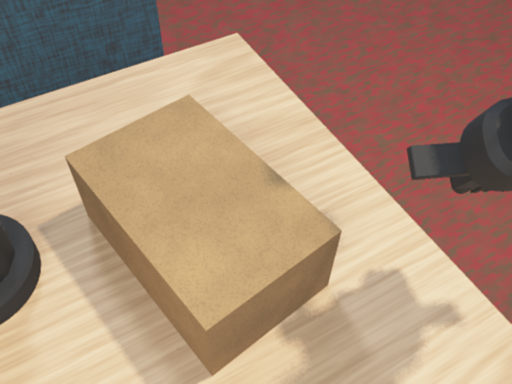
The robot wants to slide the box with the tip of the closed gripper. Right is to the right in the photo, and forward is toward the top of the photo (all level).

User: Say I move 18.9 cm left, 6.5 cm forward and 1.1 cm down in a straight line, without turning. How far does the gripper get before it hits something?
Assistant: All the way
